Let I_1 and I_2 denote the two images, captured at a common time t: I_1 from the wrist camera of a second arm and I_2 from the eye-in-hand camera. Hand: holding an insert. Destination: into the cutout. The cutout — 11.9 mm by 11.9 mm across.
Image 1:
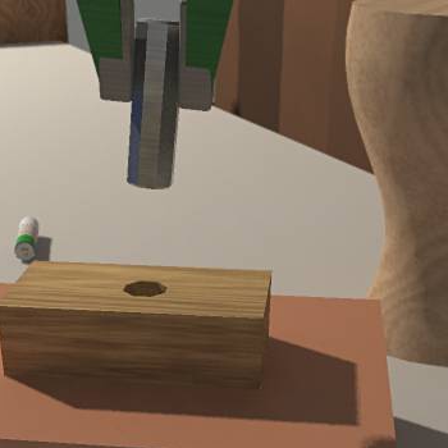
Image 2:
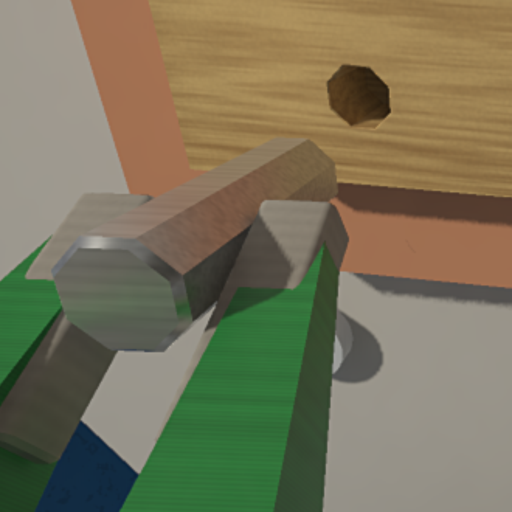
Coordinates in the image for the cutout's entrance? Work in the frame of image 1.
(145, 288)

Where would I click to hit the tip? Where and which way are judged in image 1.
(149, 185)

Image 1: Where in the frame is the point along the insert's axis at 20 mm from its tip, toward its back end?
(155, 103)

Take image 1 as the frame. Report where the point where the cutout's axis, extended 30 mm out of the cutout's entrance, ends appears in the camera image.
(142, 180)

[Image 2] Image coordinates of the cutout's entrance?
(359, 98)

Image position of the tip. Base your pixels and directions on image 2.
(299, 174)

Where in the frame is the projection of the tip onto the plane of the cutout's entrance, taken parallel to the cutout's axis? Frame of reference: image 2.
(374, 119)

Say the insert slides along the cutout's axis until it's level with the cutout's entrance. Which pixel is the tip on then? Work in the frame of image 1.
(152, 293)

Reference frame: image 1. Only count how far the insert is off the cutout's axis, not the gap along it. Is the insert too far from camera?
No

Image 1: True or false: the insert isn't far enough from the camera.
True

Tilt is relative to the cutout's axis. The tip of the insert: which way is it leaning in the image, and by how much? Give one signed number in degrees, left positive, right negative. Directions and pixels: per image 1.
5.8°

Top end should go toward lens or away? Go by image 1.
toward

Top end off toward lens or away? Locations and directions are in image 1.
away

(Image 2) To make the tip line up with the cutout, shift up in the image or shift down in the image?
Up
